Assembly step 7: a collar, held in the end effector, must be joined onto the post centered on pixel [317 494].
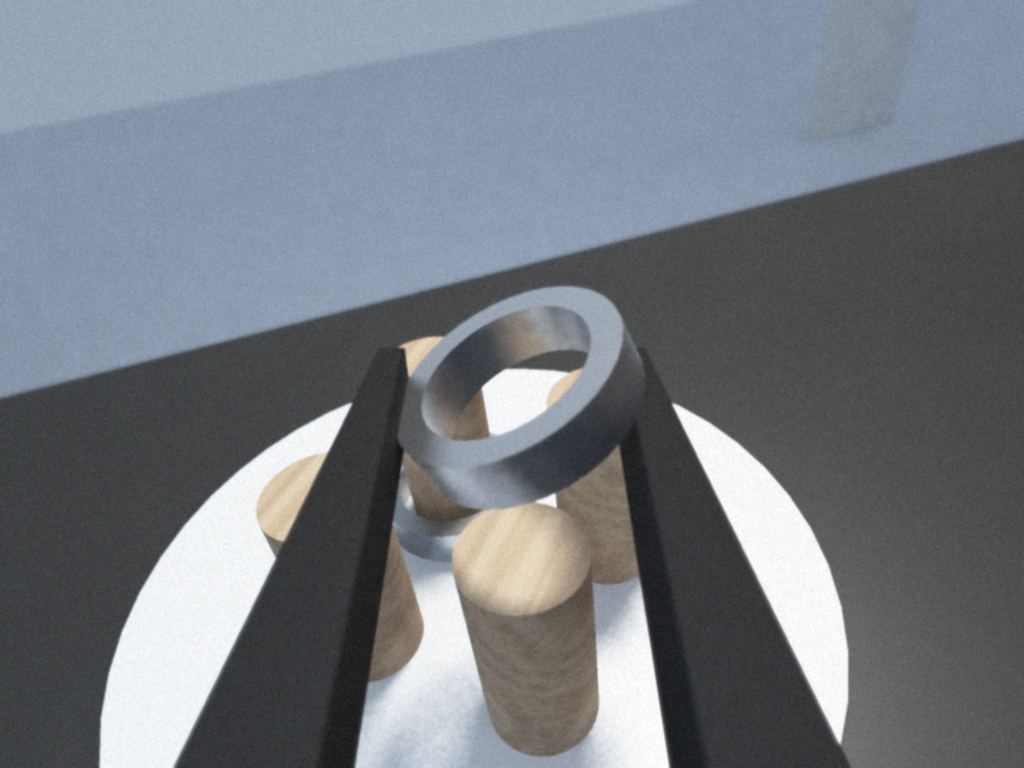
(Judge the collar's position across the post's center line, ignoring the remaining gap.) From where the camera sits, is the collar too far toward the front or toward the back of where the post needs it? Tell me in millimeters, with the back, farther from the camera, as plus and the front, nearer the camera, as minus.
-16.0 mm

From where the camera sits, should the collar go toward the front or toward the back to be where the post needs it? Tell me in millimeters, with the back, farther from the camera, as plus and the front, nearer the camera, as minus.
+16.0 mm

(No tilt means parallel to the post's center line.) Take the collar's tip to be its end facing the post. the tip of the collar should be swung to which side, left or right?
left

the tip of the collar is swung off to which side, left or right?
right

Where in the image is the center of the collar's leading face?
(530, 411)

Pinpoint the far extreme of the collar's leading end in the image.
(502, 354)

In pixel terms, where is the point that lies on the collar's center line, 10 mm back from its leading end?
(503, 368)

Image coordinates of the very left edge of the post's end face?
(255, 511)

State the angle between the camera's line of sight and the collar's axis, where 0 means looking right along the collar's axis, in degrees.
52°

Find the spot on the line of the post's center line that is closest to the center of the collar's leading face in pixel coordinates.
(286, 415)

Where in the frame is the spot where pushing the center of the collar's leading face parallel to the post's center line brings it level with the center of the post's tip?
(540, 495)
